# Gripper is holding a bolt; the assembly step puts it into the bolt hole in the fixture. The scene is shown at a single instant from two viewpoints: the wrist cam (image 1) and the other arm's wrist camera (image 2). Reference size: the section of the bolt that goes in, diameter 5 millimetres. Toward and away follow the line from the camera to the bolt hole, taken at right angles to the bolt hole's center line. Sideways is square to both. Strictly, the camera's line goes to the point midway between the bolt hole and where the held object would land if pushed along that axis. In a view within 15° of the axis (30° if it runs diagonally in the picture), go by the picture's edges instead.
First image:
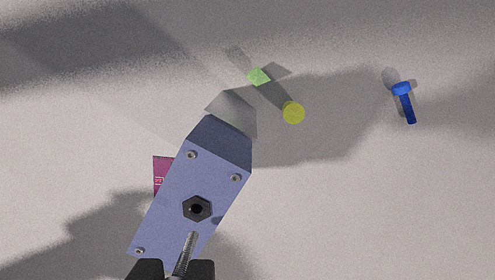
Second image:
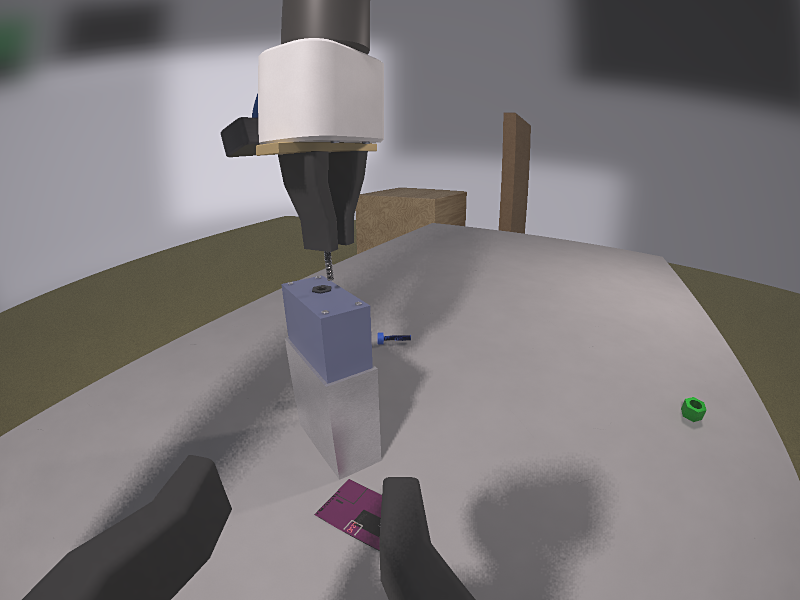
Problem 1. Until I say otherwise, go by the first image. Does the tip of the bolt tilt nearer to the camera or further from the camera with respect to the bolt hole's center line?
Further

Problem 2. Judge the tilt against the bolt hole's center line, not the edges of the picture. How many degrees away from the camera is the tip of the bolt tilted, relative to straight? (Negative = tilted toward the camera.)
3.7°

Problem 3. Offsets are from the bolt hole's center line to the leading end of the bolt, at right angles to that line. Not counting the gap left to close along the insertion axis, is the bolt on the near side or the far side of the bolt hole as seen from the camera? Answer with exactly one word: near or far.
far

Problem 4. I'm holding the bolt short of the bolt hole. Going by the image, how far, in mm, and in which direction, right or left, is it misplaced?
3 mm, right
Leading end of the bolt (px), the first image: [193, 234]
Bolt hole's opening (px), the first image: [196, 209]
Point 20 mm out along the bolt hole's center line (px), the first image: [184, 239]
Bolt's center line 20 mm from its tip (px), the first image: [181, 268]
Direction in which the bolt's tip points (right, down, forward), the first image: [0.01, -0.25, 0.97]
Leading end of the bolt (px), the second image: [330, 280]
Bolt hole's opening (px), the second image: [321, 288]
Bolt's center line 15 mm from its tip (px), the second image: [328, 258]
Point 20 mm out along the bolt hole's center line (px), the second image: [319, 261]
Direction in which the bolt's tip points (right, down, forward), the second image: [0.06, 0.93, 0.35]
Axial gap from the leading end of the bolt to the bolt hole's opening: 7 mm
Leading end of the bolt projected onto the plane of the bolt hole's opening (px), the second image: [331, 290]
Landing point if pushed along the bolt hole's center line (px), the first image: [197, 224]
